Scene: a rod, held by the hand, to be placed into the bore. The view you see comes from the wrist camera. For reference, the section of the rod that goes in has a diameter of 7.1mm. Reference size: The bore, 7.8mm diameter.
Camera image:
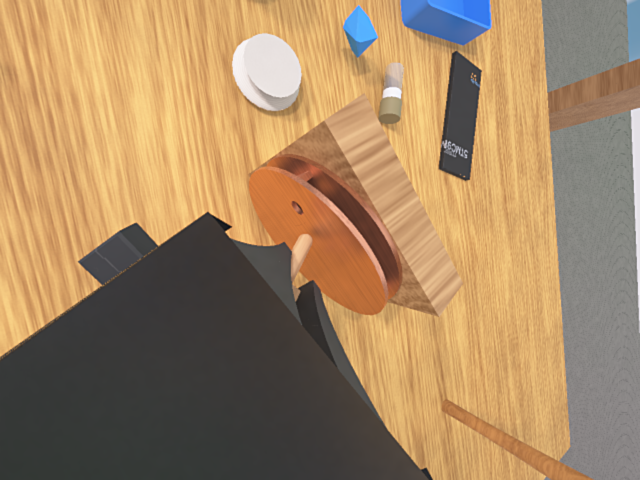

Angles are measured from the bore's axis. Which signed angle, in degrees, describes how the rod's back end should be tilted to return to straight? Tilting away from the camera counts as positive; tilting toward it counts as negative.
+22°

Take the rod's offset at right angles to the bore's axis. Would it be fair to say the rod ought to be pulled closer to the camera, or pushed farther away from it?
pulled

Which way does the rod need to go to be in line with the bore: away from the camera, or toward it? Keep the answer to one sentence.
It needs to go toward the camera.

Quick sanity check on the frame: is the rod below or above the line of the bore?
Below

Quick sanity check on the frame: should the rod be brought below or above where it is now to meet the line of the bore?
Above

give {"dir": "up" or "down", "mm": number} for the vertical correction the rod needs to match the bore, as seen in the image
{"dir": "up", "mm": 13.2}

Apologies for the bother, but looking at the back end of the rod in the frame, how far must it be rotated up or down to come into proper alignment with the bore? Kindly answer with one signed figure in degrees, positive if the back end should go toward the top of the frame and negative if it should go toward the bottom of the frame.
+15°

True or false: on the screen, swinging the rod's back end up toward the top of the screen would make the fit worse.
False

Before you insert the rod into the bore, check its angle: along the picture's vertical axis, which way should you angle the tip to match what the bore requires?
Down
